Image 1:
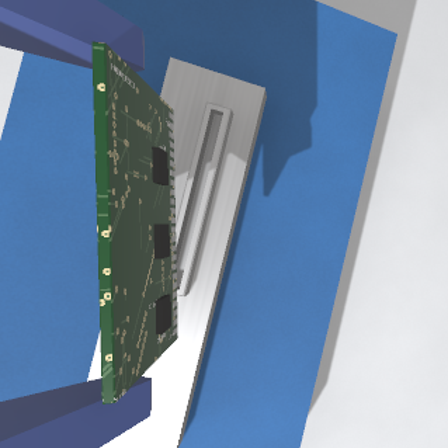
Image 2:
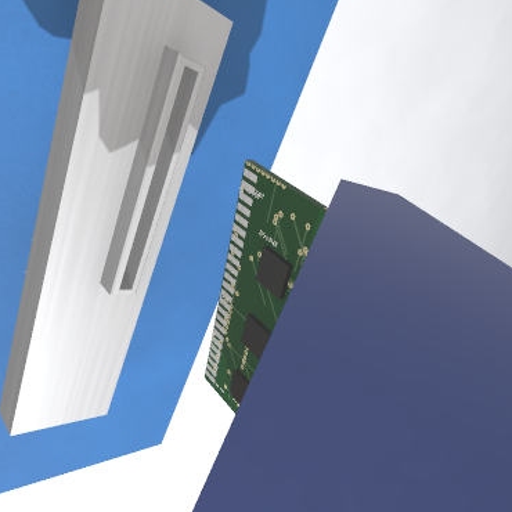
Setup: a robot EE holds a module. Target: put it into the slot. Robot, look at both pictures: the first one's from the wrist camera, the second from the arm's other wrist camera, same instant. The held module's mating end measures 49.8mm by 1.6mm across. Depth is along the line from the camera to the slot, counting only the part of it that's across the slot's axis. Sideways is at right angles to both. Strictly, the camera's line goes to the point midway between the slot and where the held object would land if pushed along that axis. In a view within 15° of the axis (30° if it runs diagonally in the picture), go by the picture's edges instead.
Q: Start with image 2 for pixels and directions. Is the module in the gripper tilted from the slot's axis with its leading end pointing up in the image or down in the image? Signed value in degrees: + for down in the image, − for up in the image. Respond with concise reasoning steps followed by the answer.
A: Leading end at (224, 285)
10 mm back along its center line: (254, 313)
If it were straight, that would be at (254, 312)
The difference has a component of 0.5 px down in the image
At about 5.39 px/mm, that's 0.5 / 5.39 = 0.1 mm
Its tail end leans asin(0.1 / 10) = 1° that way, so its leading end points up in the image
Answer: -1
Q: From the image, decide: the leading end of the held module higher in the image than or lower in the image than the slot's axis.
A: Lower
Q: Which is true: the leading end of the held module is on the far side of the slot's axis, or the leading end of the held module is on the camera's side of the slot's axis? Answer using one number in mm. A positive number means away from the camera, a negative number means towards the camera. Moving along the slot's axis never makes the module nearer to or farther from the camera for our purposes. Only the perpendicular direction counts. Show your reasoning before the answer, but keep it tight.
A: Leading end at (224, 285), slot at (155, 190)
Gap along the axis ≈ 28.4 mm
Pushed straight in, it lands at (154, 221)
Its miss has a component of 20.2 px away from the camera
Scale that way ≈ 3.9 px/mm
Offset = 20.2 / 3.9 = 5.2 mm
Answer: 5.2
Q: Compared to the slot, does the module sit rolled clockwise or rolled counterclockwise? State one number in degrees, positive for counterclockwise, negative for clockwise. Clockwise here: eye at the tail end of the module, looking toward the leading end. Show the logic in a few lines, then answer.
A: Across its leading end, its midline runs from (207, 374) to (247, 162)
Matched to the slot, that would run from (185, 380) to (272, 167)
So it's rolled about 13° counterclockwise
Answer: 13
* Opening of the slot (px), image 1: (195, 199)
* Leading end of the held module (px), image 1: (171, 225)
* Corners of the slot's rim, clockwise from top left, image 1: (211, 108), (223, 112), (179, 290), (166, 287)
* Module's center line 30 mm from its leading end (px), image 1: (121, 226)
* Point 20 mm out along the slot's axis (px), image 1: (178, 193)
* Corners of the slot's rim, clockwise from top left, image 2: (185, 65), (198, 72), (131, 290), (119, 290)
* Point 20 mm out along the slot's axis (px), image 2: (204, 231)
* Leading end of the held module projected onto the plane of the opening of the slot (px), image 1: (197, 225)
